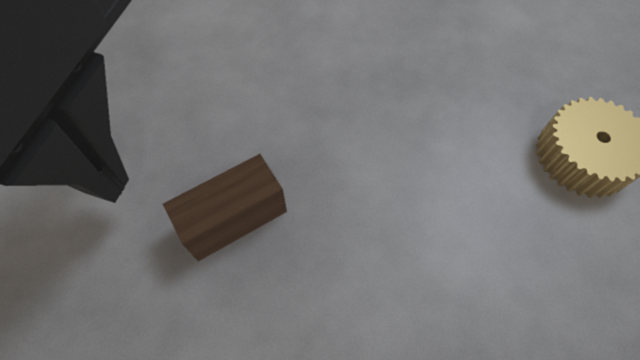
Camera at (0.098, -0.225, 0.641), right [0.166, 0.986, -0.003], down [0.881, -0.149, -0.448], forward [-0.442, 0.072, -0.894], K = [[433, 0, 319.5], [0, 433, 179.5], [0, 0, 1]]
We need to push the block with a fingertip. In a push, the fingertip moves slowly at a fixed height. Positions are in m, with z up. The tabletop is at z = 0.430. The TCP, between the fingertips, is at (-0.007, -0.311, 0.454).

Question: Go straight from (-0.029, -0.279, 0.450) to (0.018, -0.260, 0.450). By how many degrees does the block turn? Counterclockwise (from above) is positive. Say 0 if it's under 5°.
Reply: 41
